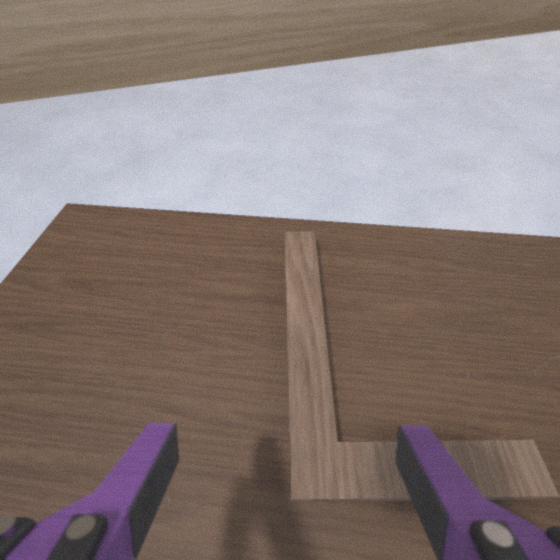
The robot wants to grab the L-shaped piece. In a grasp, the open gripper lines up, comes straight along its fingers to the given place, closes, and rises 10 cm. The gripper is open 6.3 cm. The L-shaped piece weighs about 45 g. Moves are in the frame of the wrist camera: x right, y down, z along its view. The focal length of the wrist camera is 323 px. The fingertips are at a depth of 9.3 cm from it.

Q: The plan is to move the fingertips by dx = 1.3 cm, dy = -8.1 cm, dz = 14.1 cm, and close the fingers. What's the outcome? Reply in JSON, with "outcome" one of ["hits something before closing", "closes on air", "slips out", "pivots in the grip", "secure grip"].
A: {"outcome": "secure grip"}

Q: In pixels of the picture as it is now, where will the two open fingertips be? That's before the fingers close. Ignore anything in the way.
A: (257, 234) and (344, 233)

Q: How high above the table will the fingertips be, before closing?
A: 1.6 cm

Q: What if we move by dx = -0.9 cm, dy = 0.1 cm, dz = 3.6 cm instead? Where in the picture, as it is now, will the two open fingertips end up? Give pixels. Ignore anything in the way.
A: (183, 399) and (341, 401)

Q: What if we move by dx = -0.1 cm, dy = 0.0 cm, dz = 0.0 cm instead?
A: (173, 441) and (391, 444)
